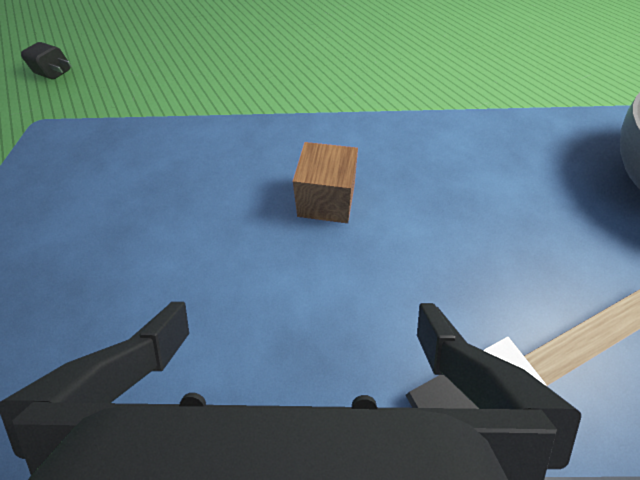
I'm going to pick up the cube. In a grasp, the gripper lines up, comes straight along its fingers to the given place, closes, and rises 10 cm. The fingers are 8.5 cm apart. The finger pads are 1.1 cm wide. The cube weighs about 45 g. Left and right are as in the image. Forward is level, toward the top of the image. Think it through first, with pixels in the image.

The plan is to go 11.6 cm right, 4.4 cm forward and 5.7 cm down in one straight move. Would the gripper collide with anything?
Path of the gripper's tip: [301, 318] to [510, 277]
Height above the table: 9.9 cm to 4.3 cm
Nothing is in the way.
Answer: No
